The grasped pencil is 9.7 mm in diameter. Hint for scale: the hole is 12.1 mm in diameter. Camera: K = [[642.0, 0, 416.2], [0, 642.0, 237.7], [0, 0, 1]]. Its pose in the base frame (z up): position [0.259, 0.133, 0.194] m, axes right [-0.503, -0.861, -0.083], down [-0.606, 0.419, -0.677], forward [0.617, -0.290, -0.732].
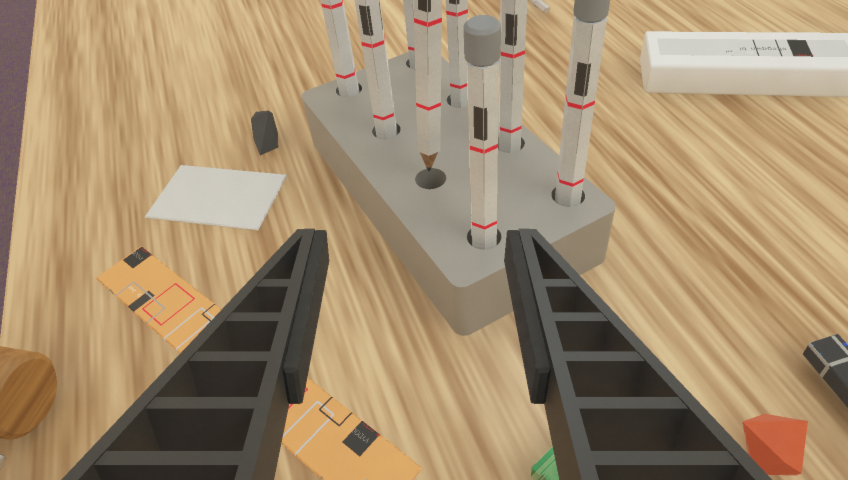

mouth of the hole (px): (430, 178)
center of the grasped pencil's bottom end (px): (429, 170)
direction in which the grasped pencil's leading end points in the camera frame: [0.02, 0.60, 0.80]
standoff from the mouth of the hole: 1.7 mm
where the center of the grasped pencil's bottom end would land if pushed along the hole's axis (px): (429, 173)
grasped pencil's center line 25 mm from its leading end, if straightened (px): (424, 117)

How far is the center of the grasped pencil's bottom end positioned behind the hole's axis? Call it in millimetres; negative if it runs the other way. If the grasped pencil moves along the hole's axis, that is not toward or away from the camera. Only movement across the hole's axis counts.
+2.8

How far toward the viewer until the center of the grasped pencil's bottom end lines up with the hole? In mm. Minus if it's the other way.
+2.8

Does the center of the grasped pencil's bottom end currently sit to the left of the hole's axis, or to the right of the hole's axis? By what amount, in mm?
0.4 mm left

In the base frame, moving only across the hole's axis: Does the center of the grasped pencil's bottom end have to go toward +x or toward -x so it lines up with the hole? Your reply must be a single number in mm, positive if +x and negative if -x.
-2.6

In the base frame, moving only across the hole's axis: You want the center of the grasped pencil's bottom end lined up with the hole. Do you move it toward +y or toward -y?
+y

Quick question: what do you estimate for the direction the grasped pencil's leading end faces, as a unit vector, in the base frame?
[0.12, 0.00, -0.99]

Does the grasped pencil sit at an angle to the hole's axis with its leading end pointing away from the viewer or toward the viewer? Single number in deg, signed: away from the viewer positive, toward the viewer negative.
+6

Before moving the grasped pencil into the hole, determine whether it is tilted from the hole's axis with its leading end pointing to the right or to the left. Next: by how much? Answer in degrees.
3° left

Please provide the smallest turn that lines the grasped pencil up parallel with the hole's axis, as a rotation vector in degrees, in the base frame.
[0, 7, 0]
